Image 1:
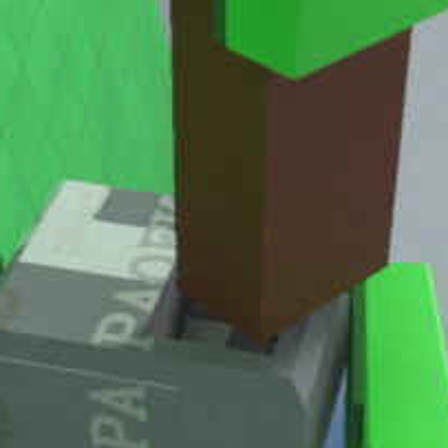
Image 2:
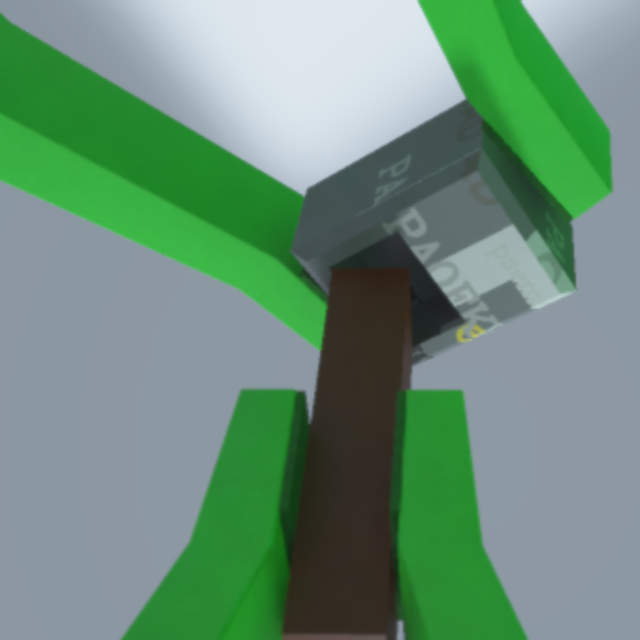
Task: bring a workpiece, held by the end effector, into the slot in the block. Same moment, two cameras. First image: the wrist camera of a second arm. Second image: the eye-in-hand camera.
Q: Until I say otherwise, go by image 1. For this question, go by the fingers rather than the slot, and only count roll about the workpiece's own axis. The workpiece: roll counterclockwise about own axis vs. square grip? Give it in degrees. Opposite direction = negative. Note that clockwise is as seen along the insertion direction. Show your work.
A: Across its tip, its midline runs from (243, 253) to (327, 304)
Square in the fingers, that would run from (243, 253) to (327, 304)
So it's rolled about 0°
Answer: 0
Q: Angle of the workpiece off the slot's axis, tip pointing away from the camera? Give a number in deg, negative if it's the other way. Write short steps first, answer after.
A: Tip at (284, 278)
10 mm back along its center line: (288, 178)
If it were straight, that would be at (286, 181)
The difference has a component of 3.9 px farther from the camera
At about 7.23 px/mm, that's 3.9 / 7.23 = 0.5 mm
Its tail end leans asin(0.5 / 10) = 3° that way, so its tip points closer to the camera
Answer: -3
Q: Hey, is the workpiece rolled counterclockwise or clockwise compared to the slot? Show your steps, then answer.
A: Across its tip, its midline runs from (243, 253) to (327, 304)
Matched to the slot, that would run from (227, 269) to (341, 287)
So it's rolled about 32° clockwise
Answer: clockwise
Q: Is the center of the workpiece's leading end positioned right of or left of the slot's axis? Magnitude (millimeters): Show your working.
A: Tip at (284, 278), slot at (231, 281)
Gap along the axis ≈ 0.7 mm
Pushed straight in, it lands at (283, 284)
Its miss has a component of 52.2 px right
Scale that way ≈ 11.73 px/mm
Offset = 52.2 / 11.73 = 4.5 mm
Answer: right, 4.5 mm
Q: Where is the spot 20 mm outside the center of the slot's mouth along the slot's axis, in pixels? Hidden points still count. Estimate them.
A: (230, 76)
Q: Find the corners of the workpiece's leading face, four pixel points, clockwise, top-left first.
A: (176, 290), (305, 219), (388, 266), (260, 345)
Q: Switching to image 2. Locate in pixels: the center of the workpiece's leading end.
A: (373, 315)
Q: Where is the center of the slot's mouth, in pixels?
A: (398, 295)
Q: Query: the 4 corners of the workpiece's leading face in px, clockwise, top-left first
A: (331, 268), (408, 268), (412, 359), (341, 358)
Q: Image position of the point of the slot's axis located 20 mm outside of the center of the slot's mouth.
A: (385, 394)
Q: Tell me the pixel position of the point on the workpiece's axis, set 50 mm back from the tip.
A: (344, 625)
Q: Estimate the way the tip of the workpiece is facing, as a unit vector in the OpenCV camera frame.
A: [0.01, -0.73, 0.69]
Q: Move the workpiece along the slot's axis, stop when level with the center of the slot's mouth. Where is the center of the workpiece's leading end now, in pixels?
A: (374, 312)
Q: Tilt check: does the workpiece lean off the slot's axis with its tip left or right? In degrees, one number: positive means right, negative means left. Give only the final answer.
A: -2
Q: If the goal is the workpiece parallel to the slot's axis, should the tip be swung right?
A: yes
